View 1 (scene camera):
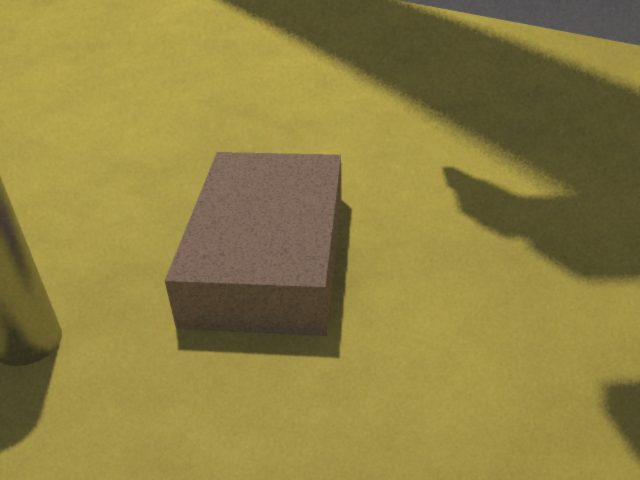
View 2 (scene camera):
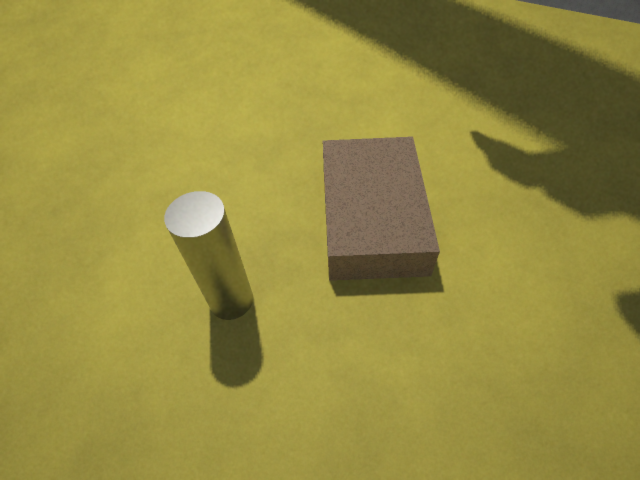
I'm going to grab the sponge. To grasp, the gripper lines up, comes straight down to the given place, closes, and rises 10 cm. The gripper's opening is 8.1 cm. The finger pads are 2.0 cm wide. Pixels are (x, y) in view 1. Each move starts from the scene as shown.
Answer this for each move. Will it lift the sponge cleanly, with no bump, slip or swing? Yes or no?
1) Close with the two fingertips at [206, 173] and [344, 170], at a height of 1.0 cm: No
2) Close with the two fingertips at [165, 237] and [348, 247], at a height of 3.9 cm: No
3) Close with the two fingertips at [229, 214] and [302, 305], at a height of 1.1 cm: No
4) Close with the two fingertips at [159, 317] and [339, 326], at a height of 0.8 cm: Yes
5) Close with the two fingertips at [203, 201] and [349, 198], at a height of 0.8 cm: Yes
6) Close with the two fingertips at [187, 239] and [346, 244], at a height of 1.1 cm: Yes
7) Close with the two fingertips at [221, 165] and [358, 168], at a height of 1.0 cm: No
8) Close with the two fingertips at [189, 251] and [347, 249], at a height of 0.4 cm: Yes
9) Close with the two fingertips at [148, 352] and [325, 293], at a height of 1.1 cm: No
